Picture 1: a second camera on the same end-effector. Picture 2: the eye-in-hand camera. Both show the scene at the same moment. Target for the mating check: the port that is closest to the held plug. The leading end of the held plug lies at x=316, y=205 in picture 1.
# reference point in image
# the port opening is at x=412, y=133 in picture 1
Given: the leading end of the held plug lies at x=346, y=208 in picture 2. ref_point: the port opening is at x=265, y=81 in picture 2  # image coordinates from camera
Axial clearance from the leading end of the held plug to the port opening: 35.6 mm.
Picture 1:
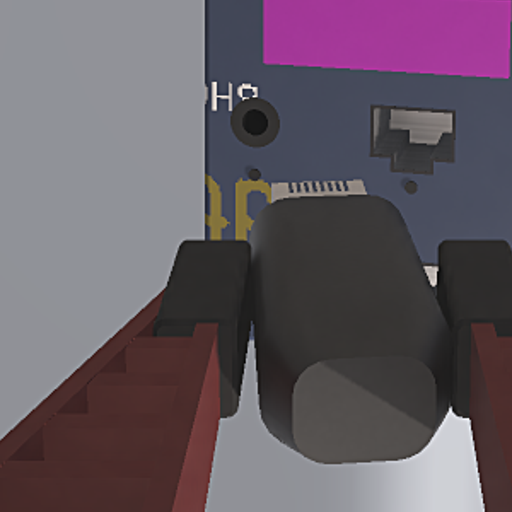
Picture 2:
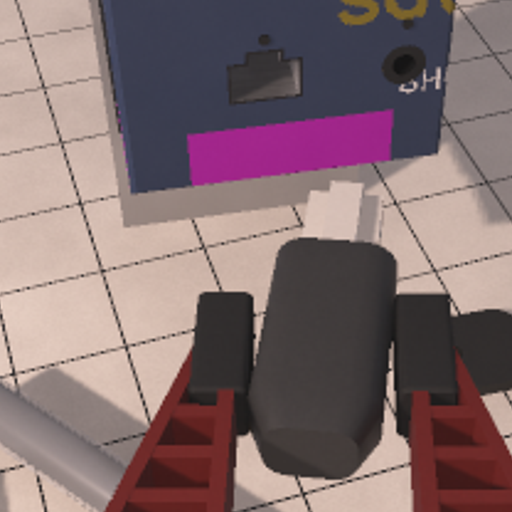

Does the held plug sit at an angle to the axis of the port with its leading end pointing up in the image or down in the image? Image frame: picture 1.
Up

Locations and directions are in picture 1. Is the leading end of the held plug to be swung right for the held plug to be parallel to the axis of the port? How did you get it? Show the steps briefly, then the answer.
Leading end at x=316, y=205
30 mm back along its center line: x=341, y=310
If it were straight, that would be at x=249, y=298
The difference has a component of 88.5 px right
At about 9.31 px/mm, that's 88.5 / 9.31 = 9.5 mm
Its back end leans asin(9.5 / 30) = 18° that way, so its leading end points left
So: Yes

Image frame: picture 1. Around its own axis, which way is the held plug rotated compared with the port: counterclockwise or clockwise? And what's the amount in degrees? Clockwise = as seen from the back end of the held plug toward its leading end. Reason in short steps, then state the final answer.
Across its leading end, its midline runs from x=271, y=207 to x=361, y=203
Matched to the port, that would run from x=271, y=206 to x=361, y=204
So it's rolled about 0°
So: 0 degrees
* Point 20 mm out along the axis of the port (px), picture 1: x=389, y=171
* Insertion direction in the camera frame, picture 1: [0.21, -0.12, 0.97]
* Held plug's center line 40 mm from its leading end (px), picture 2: x=317, y=398
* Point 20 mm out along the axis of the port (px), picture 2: x=286, y=152
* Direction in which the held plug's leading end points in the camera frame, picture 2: [0.12, -0.73, 0.67]
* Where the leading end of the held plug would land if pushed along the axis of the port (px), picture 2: x=302, y=75
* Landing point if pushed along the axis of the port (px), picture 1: x=369, y=132
